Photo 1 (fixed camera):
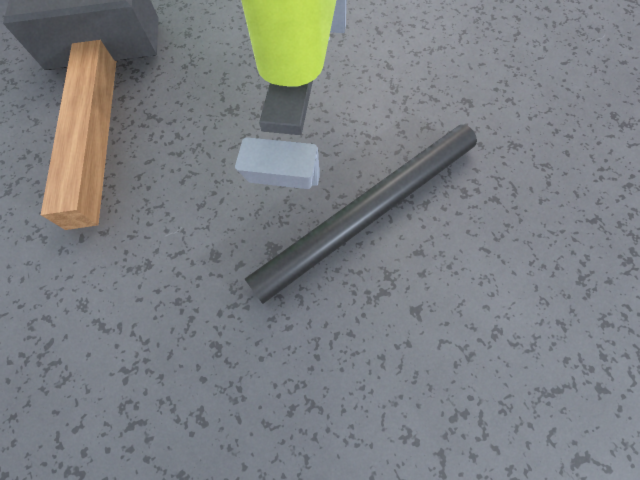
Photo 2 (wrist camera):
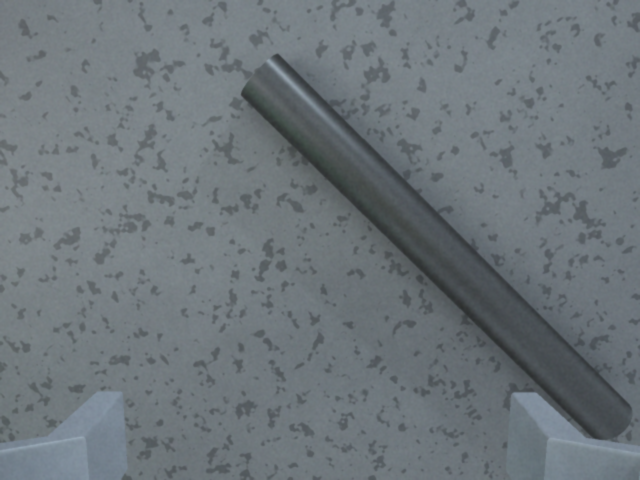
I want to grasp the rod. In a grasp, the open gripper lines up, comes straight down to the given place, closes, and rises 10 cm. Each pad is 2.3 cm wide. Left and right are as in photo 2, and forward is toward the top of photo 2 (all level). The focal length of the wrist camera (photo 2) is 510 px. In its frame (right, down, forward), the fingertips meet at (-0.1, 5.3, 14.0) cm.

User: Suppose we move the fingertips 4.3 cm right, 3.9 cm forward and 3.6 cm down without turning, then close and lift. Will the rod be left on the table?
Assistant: Yes.

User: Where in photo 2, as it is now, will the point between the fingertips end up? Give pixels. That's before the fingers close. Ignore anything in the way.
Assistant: (448, 263)

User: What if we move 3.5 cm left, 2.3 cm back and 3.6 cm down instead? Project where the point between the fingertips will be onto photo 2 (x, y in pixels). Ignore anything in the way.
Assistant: (216, 437)

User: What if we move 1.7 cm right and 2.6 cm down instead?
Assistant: (368, 389)

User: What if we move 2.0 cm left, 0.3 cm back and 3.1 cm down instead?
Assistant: (259, 390)

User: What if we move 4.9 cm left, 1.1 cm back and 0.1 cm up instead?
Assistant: (140, 470)

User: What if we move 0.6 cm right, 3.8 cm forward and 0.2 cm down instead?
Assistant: (338, 296)
